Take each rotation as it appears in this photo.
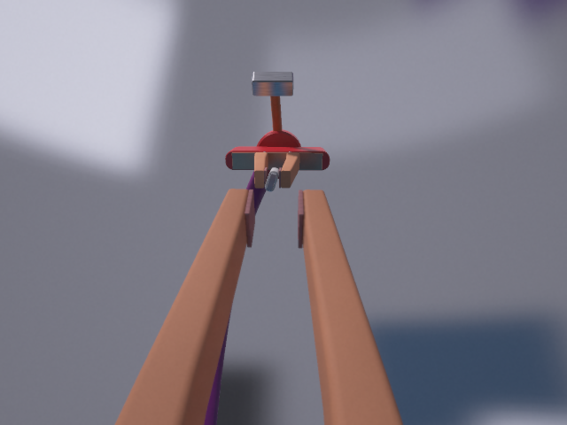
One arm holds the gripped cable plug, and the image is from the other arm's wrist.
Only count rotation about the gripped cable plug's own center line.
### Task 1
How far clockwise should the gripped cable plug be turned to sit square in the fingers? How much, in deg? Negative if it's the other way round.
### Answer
-18

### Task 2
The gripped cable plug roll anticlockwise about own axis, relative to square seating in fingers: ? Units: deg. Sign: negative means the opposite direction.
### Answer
-18

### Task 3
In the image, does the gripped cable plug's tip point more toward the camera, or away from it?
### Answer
toward
